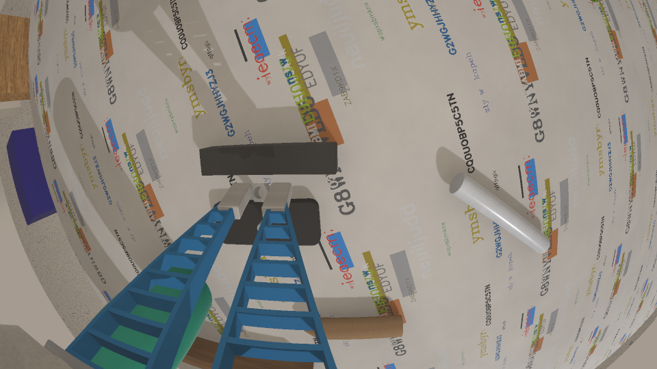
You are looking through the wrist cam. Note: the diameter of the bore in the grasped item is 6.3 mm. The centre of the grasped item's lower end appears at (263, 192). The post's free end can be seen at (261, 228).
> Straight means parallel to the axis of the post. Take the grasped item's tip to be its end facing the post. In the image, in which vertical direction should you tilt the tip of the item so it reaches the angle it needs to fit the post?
Up
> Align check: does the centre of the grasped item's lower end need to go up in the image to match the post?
No
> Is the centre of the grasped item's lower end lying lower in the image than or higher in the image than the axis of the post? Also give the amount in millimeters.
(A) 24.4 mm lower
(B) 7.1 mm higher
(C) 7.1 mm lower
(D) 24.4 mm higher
D
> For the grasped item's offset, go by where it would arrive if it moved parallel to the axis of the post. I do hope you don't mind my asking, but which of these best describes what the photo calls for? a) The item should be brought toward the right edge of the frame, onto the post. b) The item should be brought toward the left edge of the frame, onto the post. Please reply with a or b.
b
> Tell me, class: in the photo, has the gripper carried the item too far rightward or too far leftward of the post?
It has carried it too far rightward.
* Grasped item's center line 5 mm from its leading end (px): (259, 192)
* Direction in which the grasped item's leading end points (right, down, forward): [0.25, -0.02, 0.97]
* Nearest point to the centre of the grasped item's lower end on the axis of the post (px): (257, 233)
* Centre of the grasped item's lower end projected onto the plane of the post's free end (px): (267, 188)
